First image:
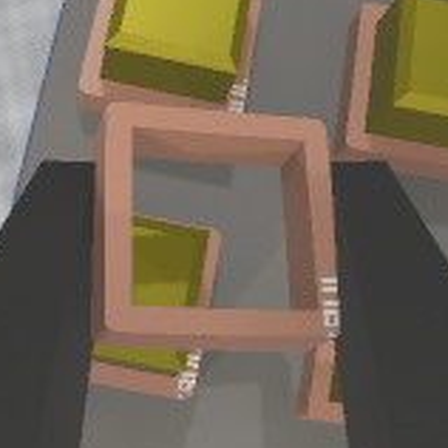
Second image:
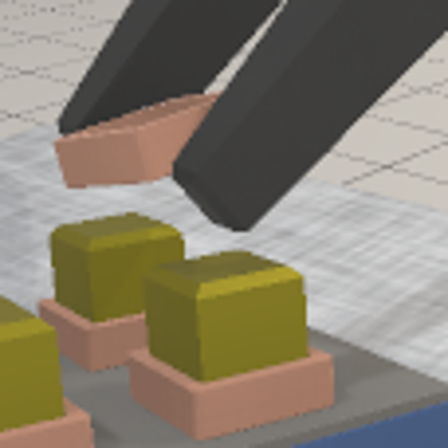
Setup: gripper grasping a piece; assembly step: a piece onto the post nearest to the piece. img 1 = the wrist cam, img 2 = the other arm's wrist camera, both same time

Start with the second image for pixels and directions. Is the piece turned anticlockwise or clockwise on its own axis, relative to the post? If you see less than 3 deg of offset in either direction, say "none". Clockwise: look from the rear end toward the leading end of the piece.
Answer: anticlockwise
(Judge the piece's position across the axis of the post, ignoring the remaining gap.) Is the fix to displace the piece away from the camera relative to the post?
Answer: No
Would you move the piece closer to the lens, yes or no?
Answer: Yes
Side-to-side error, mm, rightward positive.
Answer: -7.8 mm
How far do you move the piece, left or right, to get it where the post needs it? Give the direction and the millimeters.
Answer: 7.8 mm right
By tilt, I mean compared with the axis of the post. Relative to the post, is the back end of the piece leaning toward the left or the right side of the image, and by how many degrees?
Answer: Toward the left side, 11 degrees
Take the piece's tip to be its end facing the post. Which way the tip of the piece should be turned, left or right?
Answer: It should be turned to the left.
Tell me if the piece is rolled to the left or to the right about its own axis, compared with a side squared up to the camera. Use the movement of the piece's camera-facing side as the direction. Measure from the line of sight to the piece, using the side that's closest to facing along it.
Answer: right
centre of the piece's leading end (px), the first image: (203, 241)
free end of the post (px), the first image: (125, 284)
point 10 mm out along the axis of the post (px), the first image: (129, 275)
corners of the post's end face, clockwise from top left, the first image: (78, 214), (196, 238), (174, 355), (53, 330)
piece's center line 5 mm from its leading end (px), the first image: (214, 229)
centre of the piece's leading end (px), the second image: (168, 162)
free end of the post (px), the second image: (220, 265)
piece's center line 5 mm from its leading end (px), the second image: (160, 135)
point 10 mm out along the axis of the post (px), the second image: (216, 210)
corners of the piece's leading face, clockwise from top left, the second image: (63, 189), (183, 144), (276, 134), (150, 183)
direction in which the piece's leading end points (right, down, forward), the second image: [0.28, 0.95, 0.17]
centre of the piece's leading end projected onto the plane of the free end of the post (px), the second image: (176, 262)
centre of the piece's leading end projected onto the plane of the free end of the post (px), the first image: (186, 263)
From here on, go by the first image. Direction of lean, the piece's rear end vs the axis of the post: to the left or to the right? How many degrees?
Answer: right, 8 deg
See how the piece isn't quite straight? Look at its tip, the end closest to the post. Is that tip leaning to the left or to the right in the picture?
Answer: Left
